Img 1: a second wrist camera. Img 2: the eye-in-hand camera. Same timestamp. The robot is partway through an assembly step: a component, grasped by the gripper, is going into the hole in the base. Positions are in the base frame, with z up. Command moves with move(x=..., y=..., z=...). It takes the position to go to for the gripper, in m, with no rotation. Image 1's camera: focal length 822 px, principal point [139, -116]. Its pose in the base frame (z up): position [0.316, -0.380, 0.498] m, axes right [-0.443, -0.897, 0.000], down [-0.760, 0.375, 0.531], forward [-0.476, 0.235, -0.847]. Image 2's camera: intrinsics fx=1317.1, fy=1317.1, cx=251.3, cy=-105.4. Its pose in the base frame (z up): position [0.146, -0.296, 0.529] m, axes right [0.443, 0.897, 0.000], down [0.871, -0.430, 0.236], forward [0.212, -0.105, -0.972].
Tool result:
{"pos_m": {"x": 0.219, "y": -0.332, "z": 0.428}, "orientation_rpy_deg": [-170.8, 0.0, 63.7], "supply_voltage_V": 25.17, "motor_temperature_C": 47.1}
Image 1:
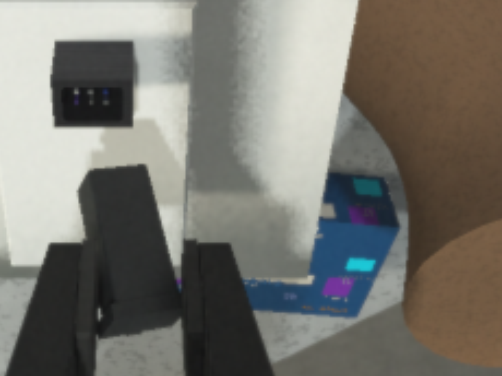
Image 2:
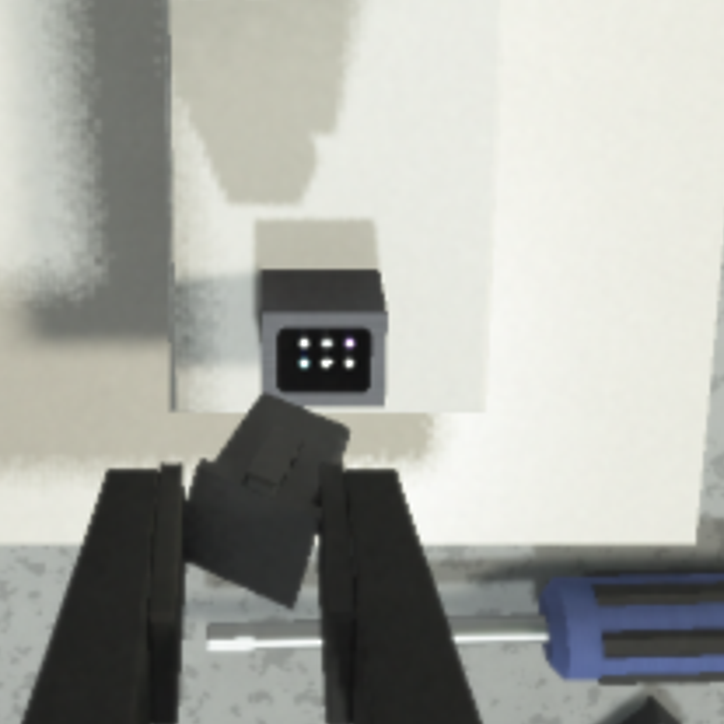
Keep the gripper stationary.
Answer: move(x=0.219, y=-0.332, z=0.428)

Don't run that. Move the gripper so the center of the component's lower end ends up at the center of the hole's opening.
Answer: move(x=0.221, y=-0.329, z=0.413)
